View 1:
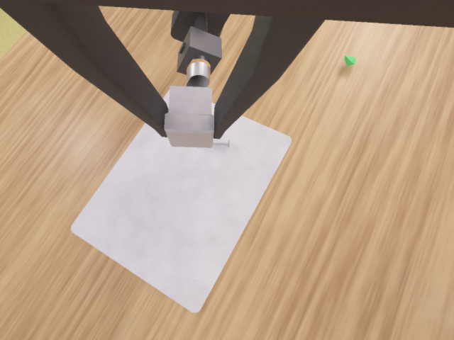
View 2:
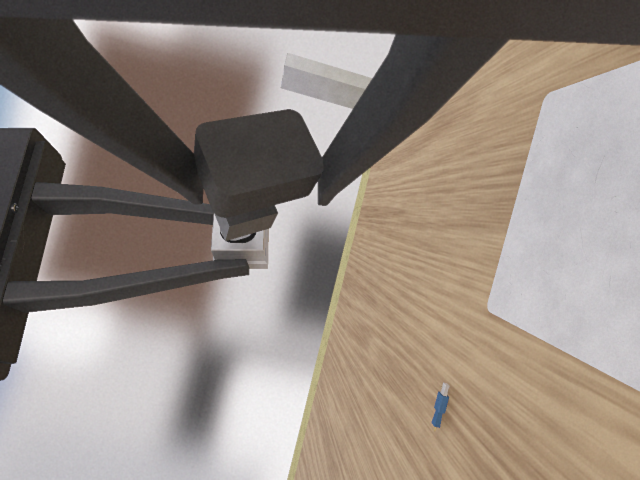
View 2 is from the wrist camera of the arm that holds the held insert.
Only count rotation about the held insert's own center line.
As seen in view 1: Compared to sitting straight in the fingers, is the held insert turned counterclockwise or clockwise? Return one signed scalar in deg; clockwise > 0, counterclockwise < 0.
23
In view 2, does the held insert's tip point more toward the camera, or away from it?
Away
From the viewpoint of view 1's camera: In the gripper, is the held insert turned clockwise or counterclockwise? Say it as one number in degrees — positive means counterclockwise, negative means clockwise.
-23
